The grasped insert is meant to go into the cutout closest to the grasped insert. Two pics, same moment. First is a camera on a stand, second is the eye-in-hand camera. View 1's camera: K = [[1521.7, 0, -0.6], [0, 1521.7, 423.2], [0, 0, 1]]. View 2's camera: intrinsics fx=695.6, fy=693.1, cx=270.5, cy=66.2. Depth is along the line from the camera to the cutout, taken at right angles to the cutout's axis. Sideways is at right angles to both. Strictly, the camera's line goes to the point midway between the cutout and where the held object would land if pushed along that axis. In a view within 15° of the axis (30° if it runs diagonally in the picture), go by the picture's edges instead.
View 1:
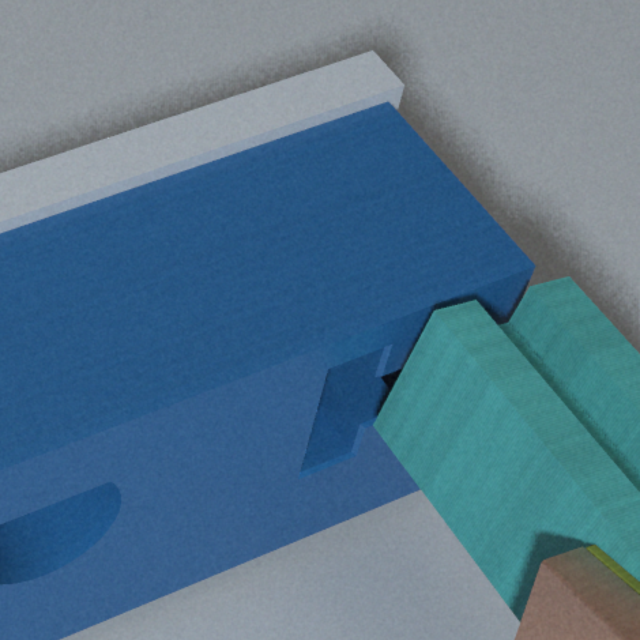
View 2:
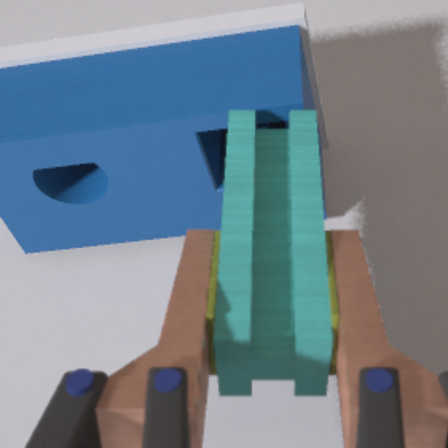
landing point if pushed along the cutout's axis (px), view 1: [456, 336]
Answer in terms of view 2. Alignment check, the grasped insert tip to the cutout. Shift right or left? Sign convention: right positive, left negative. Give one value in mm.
-6.5
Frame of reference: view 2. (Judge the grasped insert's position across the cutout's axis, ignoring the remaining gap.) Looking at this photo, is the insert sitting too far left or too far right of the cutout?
It's sitting too far right.
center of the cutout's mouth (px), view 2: [249, 158]
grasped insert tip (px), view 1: [469, 352]
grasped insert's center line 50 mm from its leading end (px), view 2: [272, 303]
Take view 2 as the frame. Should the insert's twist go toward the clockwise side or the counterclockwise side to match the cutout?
counterclockwise
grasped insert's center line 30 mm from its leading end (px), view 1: [606, 519]
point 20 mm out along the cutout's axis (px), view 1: [474, 502]
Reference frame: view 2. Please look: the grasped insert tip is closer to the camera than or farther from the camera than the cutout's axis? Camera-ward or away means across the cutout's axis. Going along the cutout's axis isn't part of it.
closer
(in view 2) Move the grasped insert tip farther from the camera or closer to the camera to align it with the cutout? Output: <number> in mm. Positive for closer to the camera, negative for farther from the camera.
-10.4
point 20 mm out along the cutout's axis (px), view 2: [247, 213]
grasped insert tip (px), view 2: [272, 141]
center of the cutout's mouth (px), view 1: [391, 395]
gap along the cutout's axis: 3.1 mm
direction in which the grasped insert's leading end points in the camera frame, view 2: [0.00, -0.64, 0.77]
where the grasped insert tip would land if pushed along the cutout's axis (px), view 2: [272, 133]
